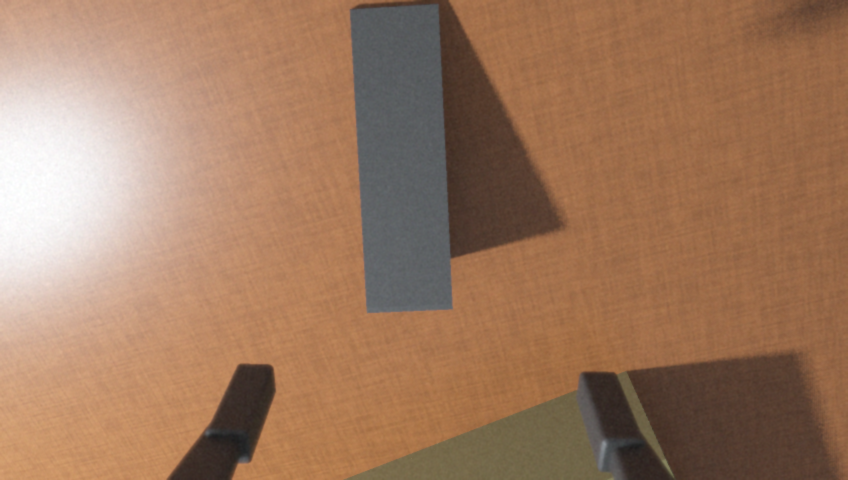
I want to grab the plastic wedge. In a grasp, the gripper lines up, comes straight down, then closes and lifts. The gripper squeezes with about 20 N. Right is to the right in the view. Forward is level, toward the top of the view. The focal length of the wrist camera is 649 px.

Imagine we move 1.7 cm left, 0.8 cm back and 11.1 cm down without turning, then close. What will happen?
It's held firmly, and lifts cleanly.

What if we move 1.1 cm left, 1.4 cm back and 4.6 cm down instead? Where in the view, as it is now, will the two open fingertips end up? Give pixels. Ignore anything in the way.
(276, 318) and (497, 323)
